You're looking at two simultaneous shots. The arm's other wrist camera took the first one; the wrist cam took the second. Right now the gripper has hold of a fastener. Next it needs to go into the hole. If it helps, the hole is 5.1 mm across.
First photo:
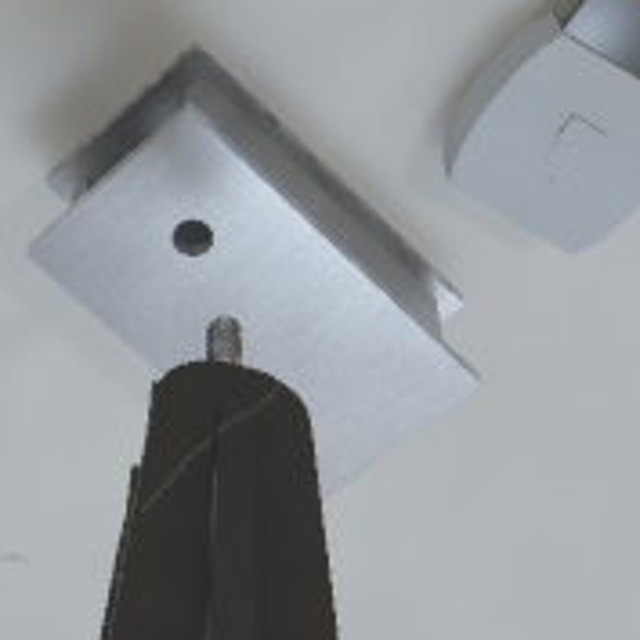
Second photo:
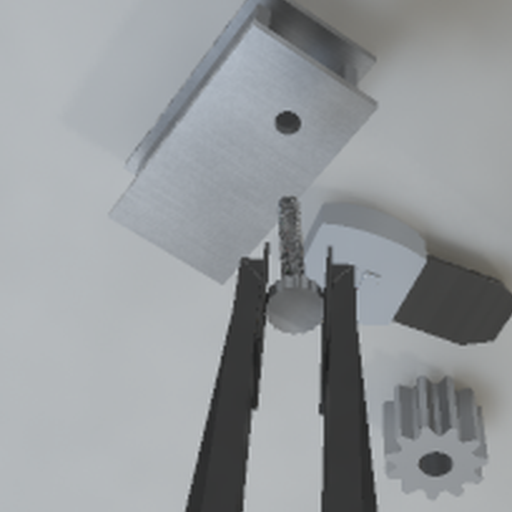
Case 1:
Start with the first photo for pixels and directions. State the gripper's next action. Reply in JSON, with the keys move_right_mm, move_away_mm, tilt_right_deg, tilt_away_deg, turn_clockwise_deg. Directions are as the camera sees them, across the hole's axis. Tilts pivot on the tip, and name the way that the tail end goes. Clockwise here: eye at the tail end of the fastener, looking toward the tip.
{"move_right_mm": -4.3, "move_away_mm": 0.7, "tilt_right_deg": -1, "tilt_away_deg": 5, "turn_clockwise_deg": 0}
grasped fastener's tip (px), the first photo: (224, 330)
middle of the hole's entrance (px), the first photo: (193, 238)
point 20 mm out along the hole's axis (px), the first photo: (185, 326)
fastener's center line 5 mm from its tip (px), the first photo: (224, 352)
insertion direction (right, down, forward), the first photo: [0.04, -0.38, 0.92]
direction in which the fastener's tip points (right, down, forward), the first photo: [0.03, -0.30, 0.95]
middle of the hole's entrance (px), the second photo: (287, 123)
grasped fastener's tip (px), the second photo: (288, 203)
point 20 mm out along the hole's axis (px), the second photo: (282, 179)
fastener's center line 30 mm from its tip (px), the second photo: (295, 310)
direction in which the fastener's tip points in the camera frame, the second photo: [0.01, -0.57, 0.82]
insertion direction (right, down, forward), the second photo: [0.09, -0.57, 0.81]
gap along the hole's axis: 21 mm
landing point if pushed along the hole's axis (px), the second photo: (293, 142)
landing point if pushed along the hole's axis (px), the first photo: (228, 235)
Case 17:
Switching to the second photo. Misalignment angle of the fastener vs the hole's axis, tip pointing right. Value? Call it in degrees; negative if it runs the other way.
-4.7
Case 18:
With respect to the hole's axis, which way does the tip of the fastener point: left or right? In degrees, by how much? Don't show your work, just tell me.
left, 4.7°
